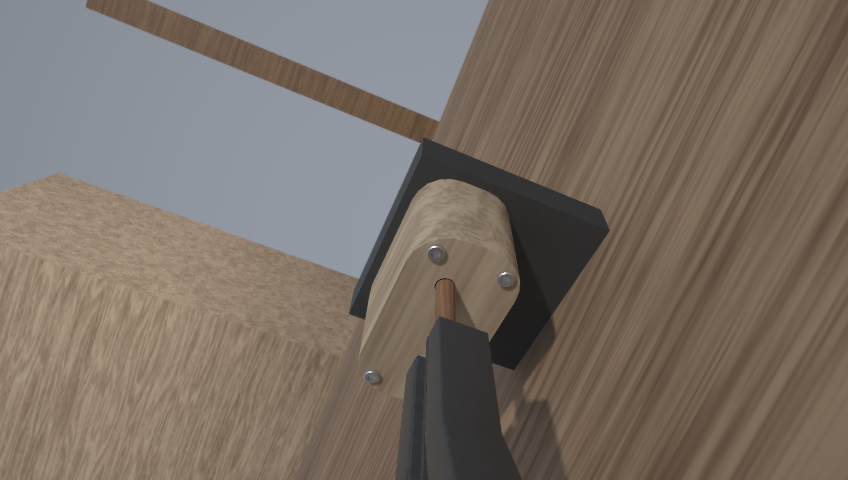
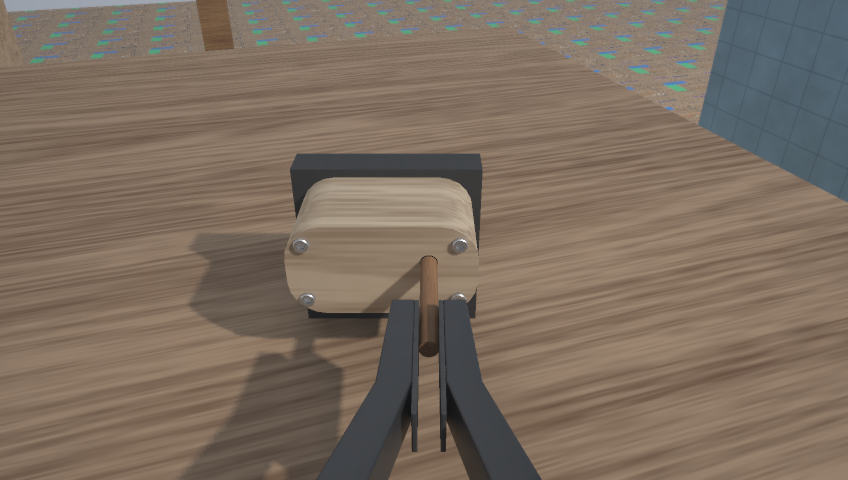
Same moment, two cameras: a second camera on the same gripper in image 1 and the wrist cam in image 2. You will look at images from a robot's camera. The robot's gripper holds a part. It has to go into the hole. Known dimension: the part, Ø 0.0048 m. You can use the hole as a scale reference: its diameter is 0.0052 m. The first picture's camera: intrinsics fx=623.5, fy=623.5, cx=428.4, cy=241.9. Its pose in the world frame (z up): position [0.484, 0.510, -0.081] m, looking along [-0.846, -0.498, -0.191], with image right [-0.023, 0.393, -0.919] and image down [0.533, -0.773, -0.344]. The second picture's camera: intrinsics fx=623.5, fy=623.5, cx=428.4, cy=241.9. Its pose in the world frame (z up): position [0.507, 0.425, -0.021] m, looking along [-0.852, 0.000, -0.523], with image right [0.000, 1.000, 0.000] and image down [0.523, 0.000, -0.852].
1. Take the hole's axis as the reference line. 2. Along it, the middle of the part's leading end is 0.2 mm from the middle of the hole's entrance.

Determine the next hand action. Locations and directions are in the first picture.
It's lined up and straight, so push it straight in.
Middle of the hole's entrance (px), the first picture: (445, 286)
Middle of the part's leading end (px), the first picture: (445, 287)
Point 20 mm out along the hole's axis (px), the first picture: (445, 340)
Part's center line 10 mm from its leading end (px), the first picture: (445, 312)
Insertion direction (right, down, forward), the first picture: [0.02, -0.53, 0.85]
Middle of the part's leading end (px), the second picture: (428, 263)
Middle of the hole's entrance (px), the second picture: (428, 263)
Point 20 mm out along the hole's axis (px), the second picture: (428, 305)
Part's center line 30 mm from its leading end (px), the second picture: (428, 331)
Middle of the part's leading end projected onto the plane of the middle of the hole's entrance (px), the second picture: (428, 263)
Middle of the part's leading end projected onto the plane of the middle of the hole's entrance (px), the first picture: (445, 286)
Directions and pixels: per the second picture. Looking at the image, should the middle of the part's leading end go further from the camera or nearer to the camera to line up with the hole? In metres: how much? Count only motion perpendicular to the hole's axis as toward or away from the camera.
0.0000 m
